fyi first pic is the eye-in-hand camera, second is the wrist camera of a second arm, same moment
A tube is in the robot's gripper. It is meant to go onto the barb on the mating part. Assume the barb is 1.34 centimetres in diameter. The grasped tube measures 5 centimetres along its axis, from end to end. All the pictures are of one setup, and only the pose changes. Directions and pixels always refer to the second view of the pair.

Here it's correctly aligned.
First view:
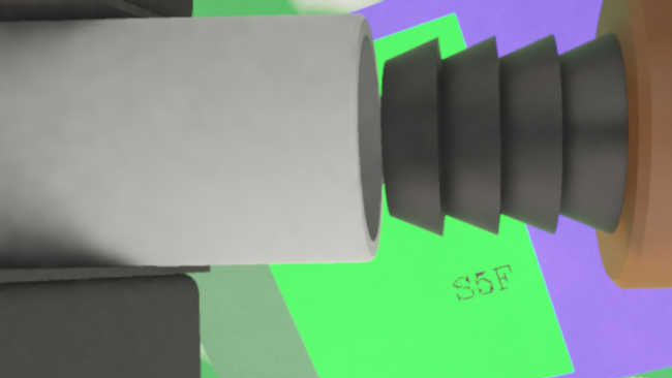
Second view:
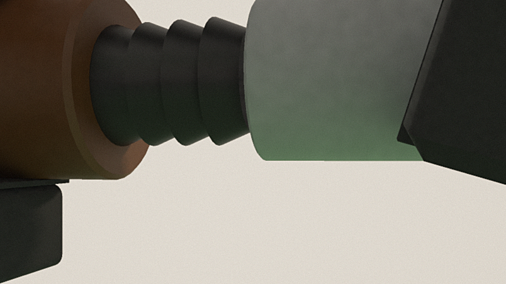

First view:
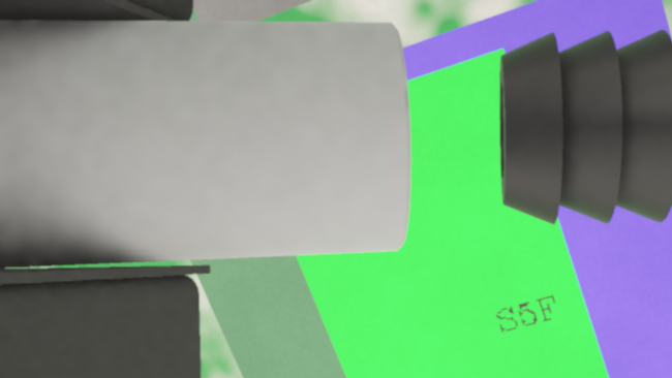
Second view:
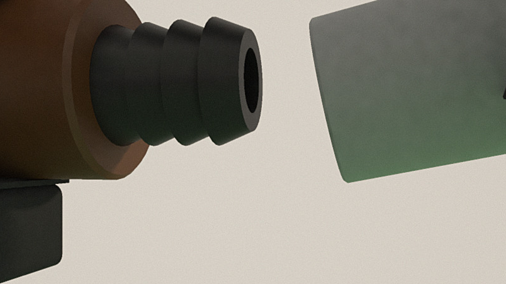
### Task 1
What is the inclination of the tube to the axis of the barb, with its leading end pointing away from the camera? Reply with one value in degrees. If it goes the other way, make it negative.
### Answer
-2
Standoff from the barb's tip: 7.7 mm

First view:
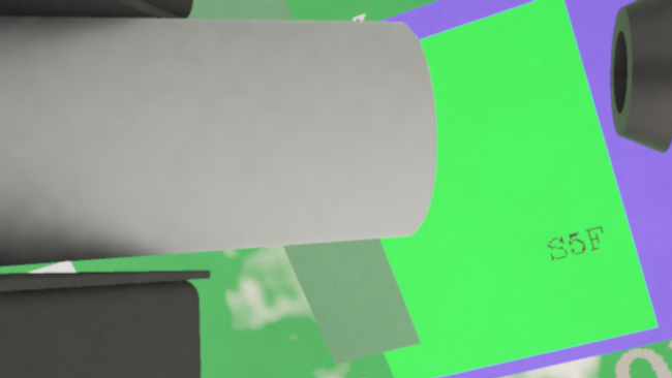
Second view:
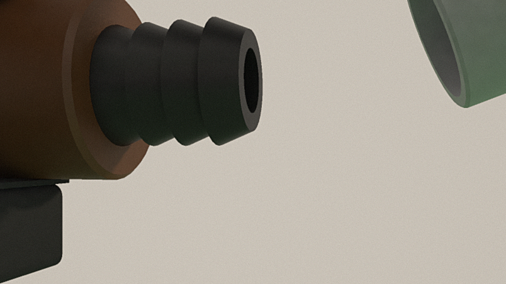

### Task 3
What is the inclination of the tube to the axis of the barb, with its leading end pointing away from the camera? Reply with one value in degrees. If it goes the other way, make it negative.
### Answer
-5

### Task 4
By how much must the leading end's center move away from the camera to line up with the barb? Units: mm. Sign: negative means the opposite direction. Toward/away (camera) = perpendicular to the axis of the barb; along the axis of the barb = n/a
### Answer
-5.2
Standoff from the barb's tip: 17.6 mm

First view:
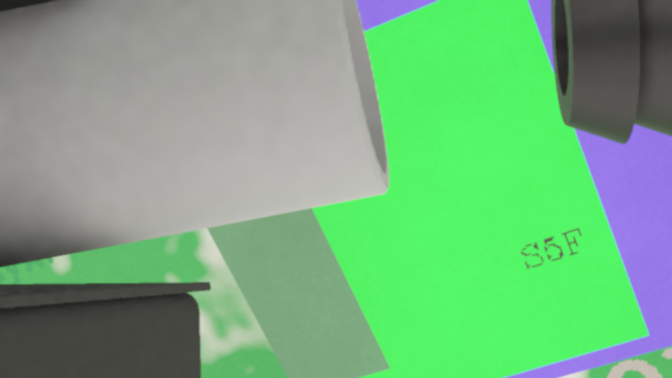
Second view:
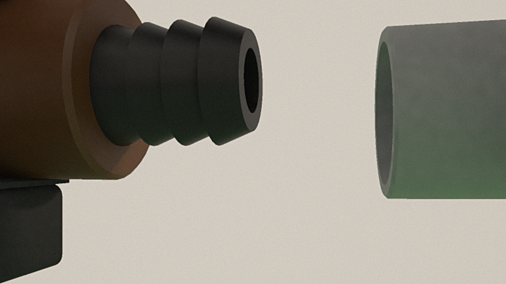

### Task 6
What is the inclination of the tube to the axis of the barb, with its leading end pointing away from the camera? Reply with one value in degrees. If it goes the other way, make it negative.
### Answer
-6

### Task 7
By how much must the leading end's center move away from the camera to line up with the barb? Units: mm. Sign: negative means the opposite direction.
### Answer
-0.2
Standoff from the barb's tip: 12.9 mm

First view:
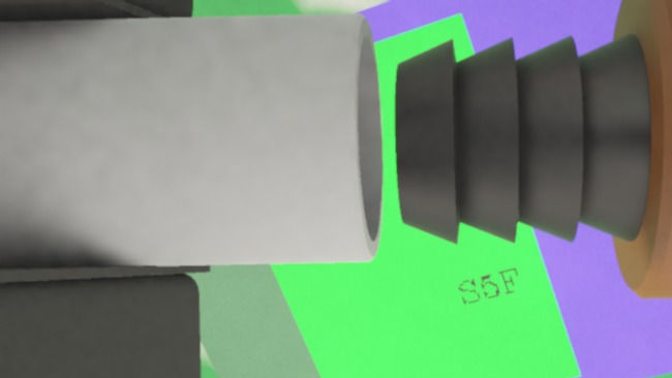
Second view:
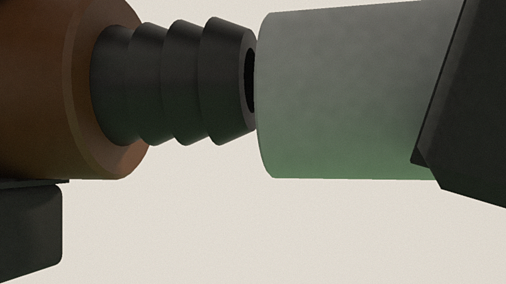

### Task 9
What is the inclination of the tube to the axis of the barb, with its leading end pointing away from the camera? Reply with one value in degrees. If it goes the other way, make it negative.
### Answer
0

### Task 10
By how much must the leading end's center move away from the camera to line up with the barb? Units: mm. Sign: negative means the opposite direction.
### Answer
0.6
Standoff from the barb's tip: 2.2 mm
